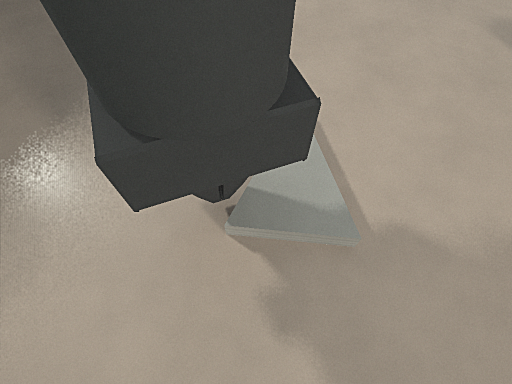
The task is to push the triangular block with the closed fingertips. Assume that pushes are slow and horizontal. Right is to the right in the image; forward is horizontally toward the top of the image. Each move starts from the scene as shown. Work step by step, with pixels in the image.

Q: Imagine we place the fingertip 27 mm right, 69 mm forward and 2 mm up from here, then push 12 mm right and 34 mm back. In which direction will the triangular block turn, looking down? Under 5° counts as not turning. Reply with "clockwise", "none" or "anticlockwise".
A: Center of mass: [293, 184]
Path: [262, 115] to [279, 150]
Looking along the push, its line passes 1 mm left of the center of mass.
The fingertip meets that side 45° from head-on, so it slides along it, and the force ends up left of the center of mass.
That turns it clockwise.
Answer: clockwise

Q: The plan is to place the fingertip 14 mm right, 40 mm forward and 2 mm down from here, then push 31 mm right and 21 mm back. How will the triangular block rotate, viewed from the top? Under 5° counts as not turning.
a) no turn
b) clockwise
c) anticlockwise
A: Center of mass: [293, 184]
Path: [243, 149] to [289, 173]
Looking along the push, its line passes 7 mm left of the center of mass.
Pushing on the left turns it clockwise.
Answer: b

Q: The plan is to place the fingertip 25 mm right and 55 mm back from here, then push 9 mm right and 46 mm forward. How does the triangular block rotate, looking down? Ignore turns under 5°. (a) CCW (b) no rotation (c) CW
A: Center of mass: [293, 184]
Path: [260, 285] to [273, 209]
Looking along the push, its line passes 10 mm left of the center of mass.
Pushing on the left turns it clockwise.
Answer: c

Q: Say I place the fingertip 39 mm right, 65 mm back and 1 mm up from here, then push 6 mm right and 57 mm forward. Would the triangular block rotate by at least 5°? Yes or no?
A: Center of mass: [293, 184]
Path: [288, 304] to [292, 205]
The line of the push goes through the center of mass.
That leaves almost no lever to turn it.
Answer: No
